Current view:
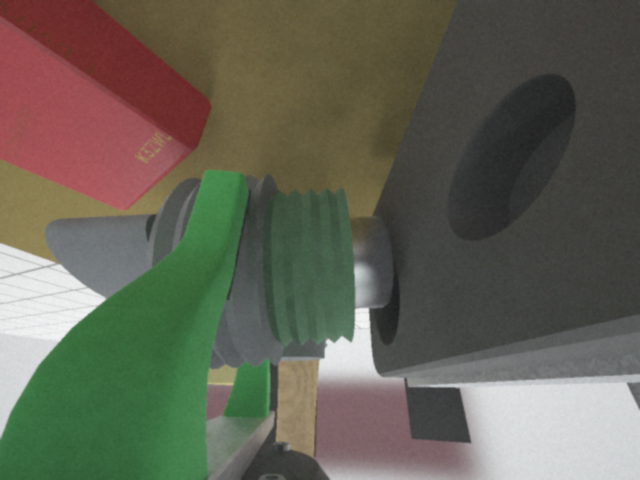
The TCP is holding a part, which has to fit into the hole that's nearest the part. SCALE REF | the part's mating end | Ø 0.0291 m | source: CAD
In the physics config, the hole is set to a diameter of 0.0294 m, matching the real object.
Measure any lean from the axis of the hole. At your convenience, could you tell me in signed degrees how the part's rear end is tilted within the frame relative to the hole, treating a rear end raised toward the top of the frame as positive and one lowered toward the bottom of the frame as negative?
-5°

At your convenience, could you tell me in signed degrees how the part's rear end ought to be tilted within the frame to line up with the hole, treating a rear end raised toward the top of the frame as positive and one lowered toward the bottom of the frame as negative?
+5°

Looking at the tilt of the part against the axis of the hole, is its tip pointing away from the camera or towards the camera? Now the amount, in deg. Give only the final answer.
2° towards

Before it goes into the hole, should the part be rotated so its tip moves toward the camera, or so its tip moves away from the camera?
It should be rotated so its tip moves away from the camera.

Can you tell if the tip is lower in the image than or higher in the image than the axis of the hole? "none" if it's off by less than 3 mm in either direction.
Higher

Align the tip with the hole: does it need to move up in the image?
No
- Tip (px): (380,260)
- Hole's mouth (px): (384,296)
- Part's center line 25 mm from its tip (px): (303,265)
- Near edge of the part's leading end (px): (392,258)
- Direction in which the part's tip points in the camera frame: [1.00, -0.05, 0.01]
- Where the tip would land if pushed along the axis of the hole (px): (387,261)
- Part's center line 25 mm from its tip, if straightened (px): (303,257)
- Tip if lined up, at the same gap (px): (377,296)
